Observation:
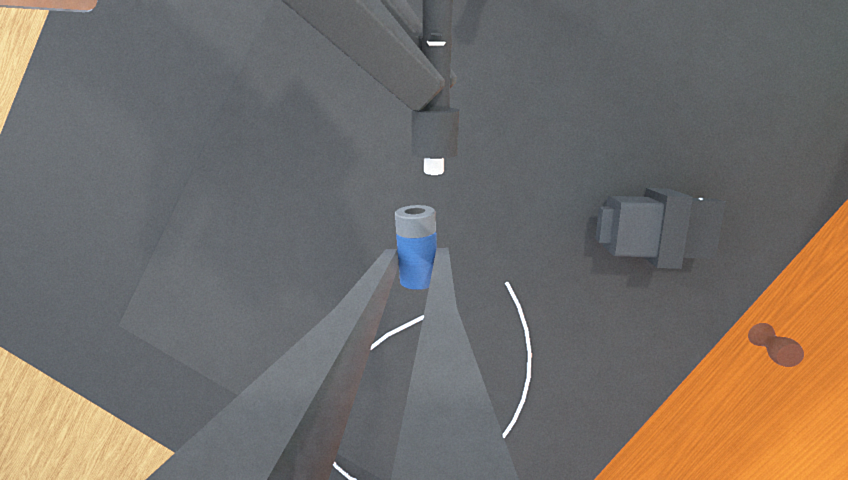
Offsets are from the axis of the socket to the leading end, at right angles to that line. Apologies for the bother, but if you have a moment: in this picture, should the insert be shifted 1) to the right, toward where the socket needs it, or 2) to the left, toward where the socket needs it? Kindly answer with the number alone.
2
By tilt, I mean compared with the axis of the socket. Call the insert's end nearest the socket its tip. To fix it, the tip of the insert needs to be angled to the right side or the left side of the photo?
It needs to be angled to the right side.
